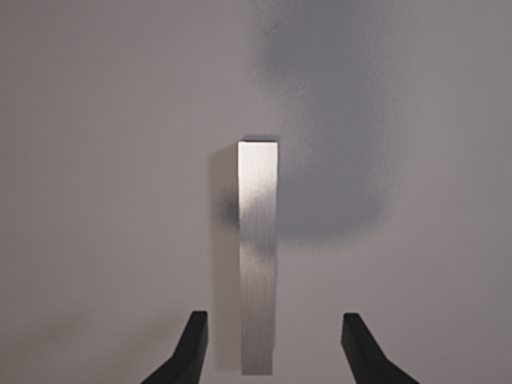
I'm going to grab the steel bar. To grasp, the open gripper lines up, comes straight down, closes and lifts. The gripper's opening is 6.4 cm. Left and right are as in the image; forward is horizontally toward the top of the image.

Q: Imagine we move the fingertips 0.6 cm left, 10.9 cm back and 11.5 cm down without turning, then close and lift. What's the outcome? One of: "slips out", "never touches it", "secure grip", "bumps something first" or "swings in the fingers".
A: swings in the fingers

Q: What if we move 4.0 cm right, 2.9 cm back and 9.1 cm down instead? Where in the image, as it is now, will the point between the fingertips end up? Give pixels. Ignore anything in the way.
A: (317, 280)

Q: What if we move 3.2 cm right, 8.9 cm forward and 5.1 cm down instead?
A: (328, 133)

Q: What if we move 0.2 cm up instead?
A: (274, 330)

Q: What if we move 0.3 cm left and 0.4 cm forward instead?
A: (268, 321)

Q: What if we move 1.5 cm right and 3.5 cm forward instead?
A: (310, 260)

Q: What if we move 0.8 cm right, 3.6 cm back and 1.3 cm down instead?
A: (286, 366)
